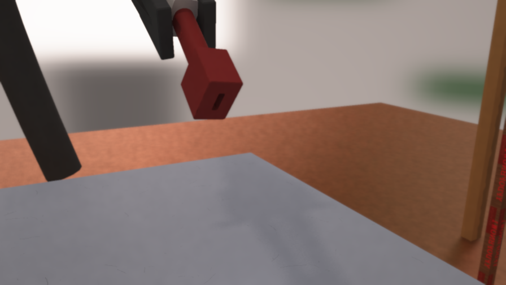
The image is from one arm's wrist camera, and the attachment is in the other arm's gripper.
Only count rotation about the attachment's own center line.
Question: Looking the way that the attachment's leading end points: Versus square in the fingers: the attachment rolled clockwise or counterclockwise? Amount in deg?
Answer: counterclockwise, 16 deg
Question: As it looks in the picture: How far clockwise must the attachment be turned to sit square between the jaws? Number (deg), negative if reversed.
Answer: -16
